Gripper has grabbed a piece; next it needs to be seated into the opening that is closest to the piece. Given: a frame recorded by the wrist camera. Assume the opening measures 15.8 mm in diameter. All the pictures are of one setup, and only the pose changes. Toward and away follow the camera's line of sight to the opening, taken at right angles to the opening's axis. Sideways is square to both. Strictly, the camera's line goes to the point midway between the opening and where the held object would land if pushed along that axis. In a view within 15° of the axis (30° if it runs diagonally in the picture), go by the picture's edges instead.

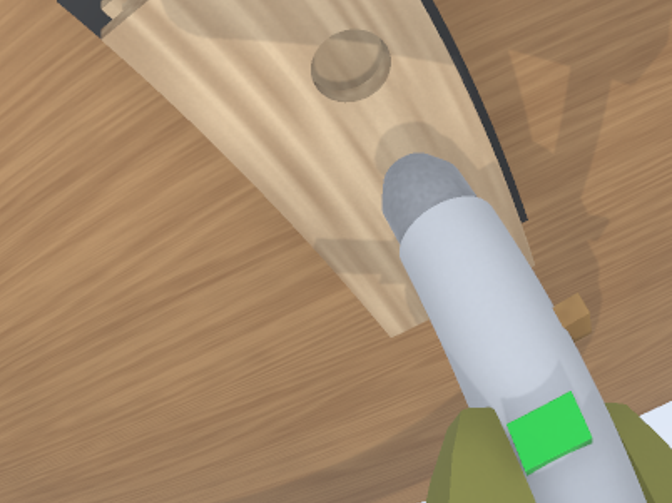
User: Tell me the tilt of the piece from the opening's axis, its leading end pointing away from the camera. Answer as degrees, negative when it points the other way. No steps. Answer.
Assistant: -3.7

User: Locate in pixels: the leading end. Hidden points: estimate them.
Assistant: (410, 176)

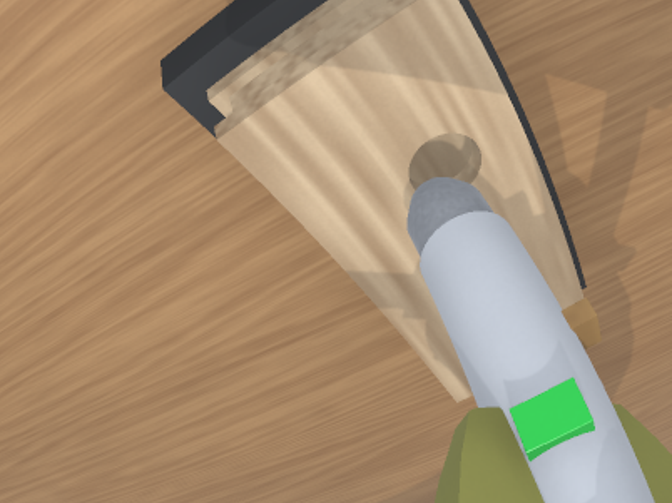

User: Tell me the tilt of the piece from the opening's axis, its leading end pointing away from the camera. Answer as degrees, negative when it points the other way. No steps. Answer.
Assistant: 2.1

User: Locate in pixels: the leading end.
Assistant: (436, 200)

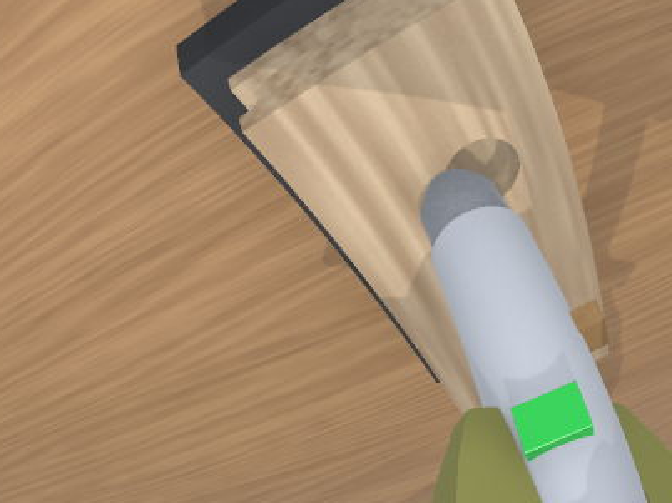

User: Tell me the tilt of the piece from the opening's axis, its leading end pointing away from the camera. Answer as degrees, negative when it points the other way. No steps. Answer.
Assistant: 1.8

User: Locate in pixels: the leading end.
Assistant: (452, 192)

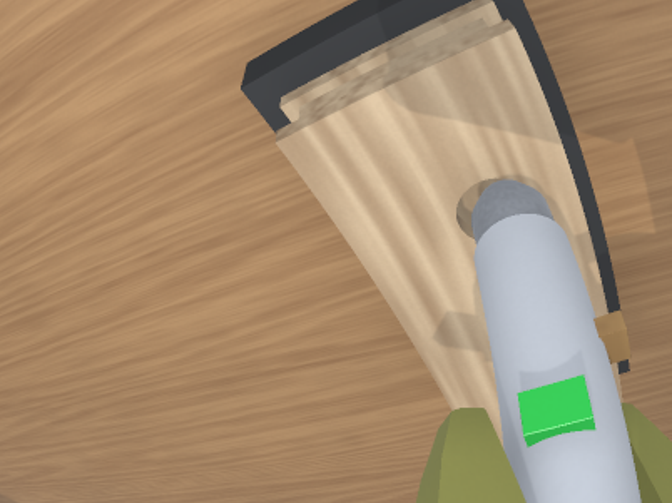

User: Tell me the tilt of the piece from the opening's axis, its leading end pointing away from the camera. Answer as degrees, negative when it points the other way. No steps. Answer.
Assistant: 0.0

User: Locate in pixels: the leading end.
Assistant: (505, 203)

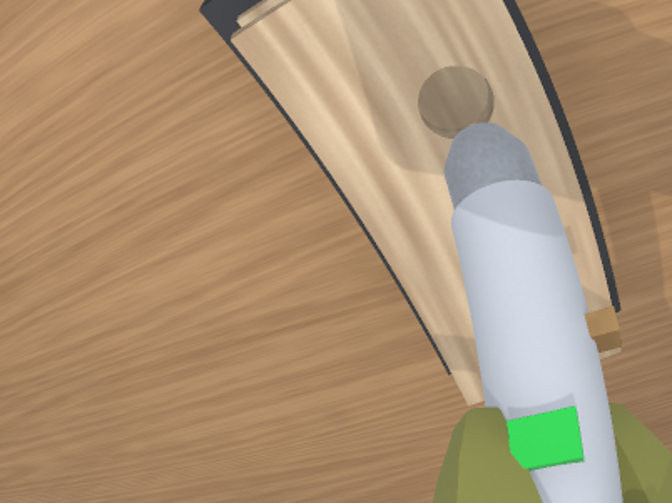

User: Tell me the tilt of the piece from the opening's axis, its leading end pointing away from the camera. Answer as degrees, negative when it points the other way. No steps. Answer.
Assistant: -20.6

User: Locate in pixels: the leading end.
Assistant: (480, 144)

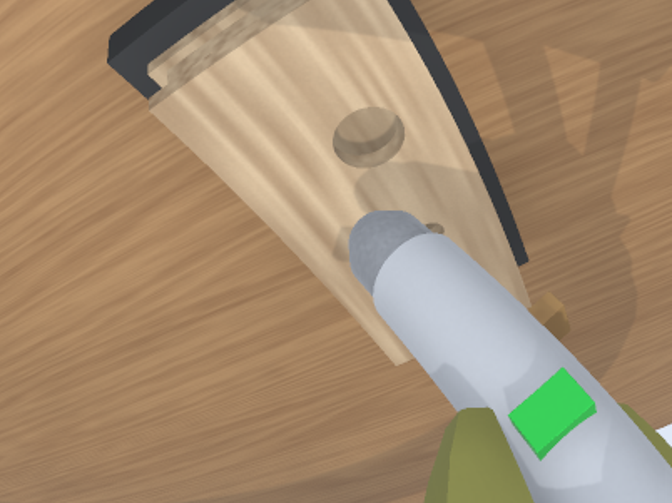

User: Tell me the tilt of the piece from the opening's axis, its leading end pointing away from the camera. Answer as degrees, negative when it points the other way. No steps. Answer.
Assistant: 7.0

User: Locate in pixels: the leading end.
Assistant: (373, 236)

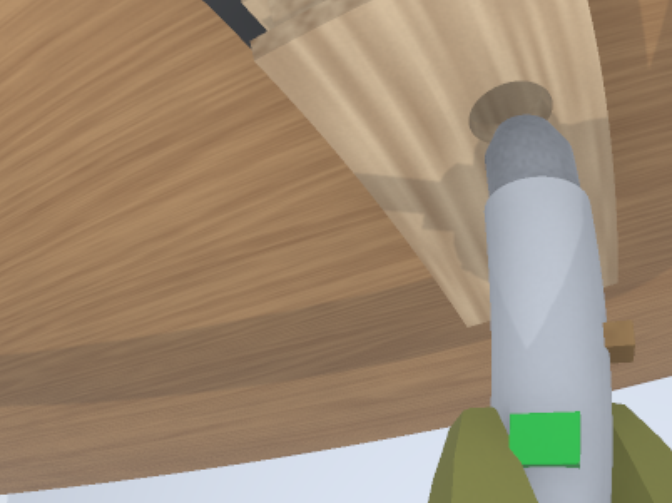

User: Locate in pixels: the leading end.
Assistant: (524, 135)

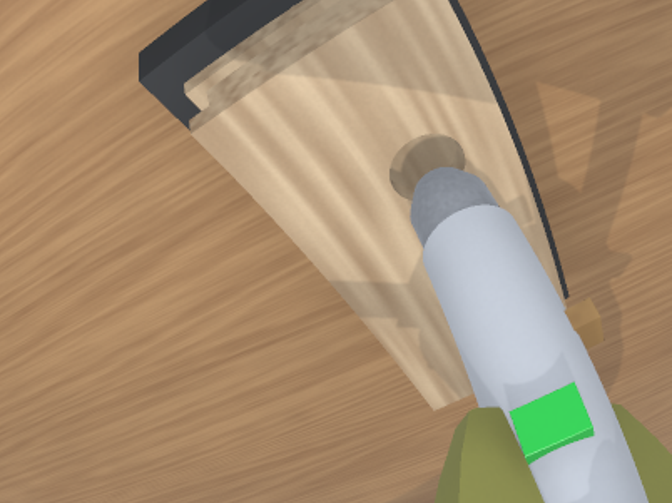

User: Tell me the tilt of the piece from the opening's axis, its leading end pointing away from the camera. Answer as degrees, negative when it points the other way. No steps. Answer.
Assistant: 0.0

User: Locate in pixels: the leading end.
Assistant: (440, 190)
